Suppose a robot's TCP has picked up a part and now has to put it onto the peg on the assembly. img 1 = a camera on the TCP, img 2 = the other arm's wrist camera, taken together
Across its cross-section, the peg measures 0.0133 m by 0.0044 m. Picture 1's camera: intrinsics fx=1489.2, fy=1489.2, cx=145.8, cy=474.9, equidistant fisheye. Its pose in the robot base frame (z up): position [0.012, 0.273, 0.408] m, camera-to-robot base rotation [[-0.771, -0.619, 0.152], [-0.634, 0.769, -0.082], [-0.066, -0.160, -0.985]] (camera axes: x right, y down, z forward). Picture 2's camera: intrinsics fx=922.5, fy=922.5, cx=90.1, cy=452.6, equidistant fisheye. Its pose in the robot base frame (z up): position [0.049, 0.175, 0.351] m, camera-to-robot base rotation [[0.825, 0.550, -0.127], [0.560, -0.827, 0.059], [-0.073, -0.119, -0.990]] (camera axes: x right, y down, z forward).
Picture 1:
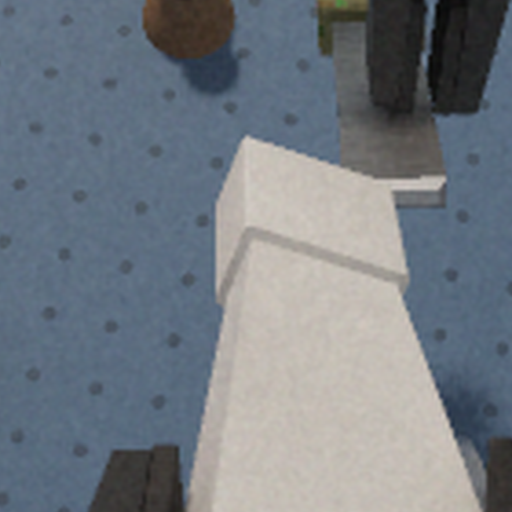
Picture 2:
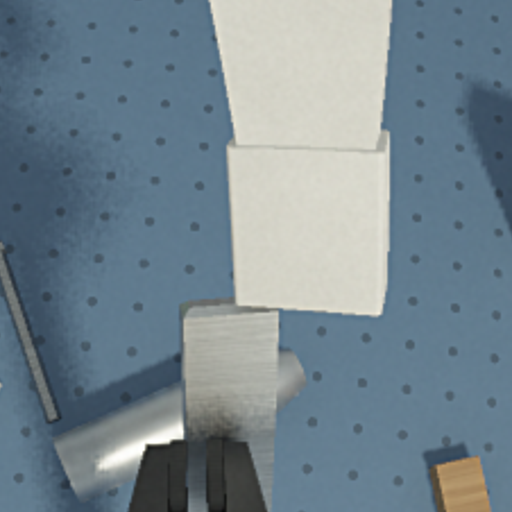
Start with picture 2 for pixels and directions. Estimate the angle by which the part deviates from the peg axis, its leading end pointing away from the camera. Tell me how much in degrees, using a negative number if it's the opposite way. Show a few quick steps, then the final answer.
If it were straight, the part would be seen about 64° from end-on
It's seen about 65° from end-on
Its rear end leans 65 - 64 = 1° further from the camera, so its leading end points nearer to the camera
Answer: -1
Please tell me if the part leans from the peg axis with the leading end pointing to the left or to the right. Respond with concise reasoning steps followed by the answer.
Leading end at [312, 293]
30 mm back along its center line: [307, 81]
If it were straight, that would be at [317, 81]
The difference has a component of 9.6 px to the left
At about 7.91 px/mm, that's 9.6 / 7.91 = 1.2 mm
Its rear end leans asin(1.2 / 30) = 2° that way, so its leading end points to the right
Answer: right
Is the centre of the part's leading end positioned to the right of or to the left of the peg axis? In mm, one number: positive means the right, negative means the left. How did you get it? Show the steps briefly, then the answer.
Leading end at [312, 293], peg at [228, 300]
Gap along the axis ≈ 0.6 mm
Pushed straight on, it lands at [312, 297]
Its miss has a component of 83.9 px to the right
Scale that way ≈ 7.19 px/mm
Offset = 83.9 / 7.19 = 11.7 mm
Answer: 11.7
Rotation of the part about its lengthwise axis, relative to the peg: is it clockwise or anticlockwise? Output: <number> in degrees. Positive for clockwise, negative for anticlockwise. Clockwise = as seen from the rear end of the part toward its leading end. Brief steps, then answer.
Across its leading end, its midline runs from [242, 289] to [384, 299]
Matched to the peg, that would run from [242, 301] to [380, 287]
So it's rolled about 23° clockwise
Answer: 23
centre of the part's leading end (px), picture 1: [303, 195]
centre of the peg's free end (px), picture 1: [395, 198]
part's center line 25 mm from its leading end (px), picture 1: [313, 302]
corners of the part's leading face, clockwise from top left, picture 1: [244, 134], [393, 183], [359, 254], [214, 208]
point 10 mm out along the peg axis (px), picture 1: [400, 235]
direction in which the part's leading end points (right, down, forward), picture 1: [0.04, -0.64, 0.77]
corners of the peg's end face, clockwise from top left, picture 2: [187, 300], [266, 294], [269, 301], [189, 307]
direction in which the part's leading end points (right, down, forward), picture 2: [0.12, 0.82, 0.56]
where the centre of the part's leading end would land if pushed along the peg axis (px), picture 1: [303, 193]
